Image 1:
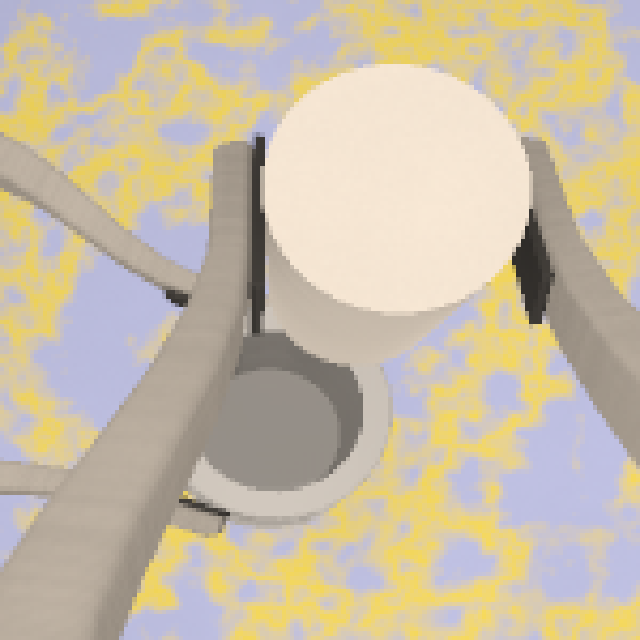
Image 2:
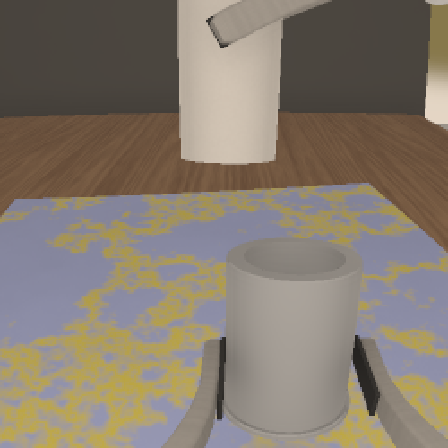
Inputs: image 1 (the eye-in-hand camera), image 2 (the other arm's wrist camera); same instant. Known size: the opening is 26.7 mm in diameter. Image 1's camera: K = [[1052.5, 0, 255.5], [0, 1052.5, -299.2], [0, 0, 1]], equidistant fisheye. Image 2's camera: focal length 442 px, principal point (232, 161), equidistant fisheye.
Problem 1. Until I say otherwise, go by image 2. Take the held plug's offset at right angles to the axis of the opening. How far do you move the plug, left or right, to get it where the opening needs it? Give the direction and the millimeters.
18 mm right

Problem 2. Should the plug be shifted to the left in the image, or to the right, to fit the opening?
It should be shifted to the right.

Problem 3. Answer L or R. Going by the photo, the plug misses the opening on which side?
L

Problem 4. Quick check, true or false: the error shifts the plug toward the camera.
False
